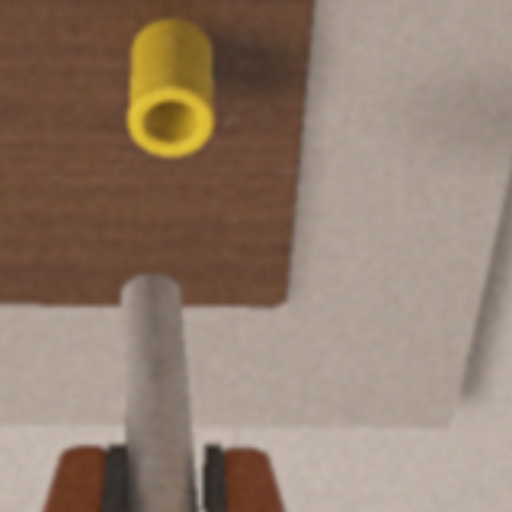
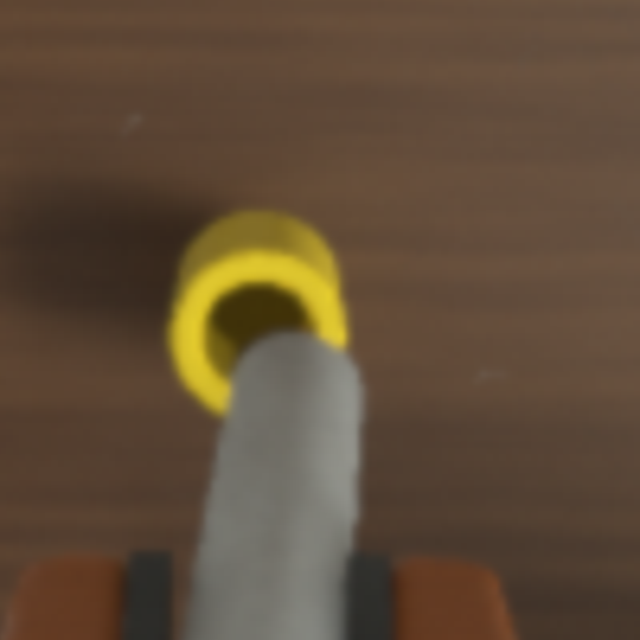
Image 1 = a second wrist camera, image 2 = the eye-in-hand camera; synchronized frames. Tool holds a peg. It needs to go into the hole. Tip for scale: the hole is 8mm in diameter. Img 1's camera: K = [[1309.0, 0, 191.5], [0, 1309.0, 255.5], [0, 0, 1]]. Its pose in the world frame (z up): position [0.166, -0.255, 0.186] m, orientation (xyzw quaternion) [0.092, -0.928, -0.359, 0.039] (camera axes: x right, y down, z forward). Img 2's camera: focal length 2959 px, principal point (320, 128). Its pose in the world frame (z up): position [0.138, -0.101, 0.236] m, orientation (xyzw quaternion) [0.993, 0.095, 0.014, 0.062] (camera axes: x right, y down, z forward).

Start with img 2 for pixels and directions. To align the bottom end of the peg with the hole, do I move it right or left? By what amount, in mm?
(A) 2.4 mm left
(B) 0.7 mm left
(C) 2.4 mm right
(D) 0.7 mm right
A
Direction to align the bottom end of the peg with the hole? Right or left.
Left
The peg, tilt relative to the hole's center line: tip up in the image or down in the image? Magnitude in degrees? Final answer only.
Up, 7°
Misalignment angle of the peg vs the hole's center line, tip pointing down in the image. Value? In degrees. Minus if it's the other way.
-7
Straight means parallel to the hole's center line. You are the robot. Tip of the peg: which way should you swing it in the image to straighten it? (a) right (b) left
b
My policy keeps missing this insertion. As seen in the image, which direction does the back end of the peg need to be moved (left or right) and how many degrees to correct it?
Right, 3 degrees
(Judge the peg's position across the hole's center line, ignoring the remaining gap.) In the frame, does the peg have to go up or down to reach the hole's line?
It has to go down in the frame.
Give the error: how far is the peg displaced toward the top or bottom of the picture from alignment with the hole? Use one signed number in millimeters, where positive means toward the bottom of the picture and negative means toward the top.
-3.2 mm
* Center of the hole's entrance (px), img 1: (171, 124)
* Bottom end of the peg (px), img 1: (151, 297)
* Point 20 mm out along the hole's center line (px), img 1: (170, 211)
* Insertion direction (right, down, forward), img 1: [-0.01, -0.67, 0.74]
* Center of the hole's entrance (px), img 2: (257, 337)
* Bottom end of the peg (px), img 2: (295, 395)
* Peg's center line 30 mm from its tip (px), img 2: (269, 599)
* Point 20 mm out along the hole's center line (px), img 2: (256, 398)
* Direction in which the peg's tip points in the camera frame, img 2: [0.04, -0.25, 0.97]
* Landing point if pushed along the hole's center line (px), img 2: (291, 292)
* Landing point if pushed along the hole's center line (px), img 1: (155, 141)
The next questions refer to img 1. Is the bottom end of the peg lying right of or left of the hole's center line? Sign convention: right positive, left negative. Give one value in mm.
-2.4
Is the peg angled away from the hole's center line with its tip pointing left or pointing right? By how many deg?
Left, 3°
